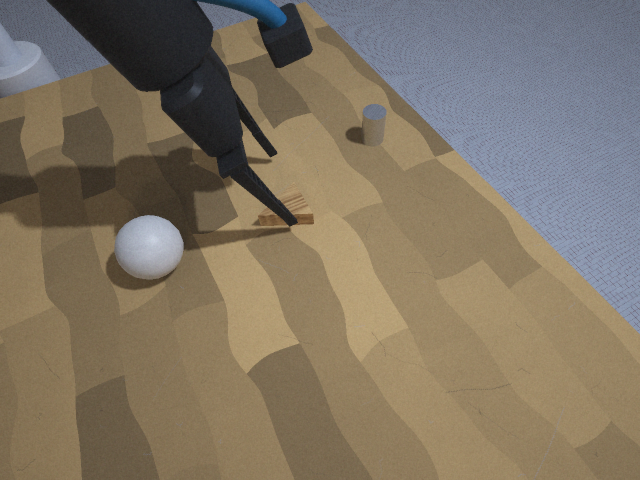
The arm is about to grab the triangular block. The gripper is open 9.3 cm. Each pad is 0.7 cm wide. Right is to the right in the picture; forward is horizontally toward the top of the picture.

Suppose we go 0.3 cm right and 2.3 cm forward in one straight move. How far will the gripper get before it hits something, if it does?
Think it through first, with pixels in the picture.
Path of the gripper's tip: (282, 186) to (286, 170)
Height above the table: 1.3 cm to 1.3 cm
After 0.4 cm, a finger hits the triangular block at (297, 215).
Answer: About 0.4 cm
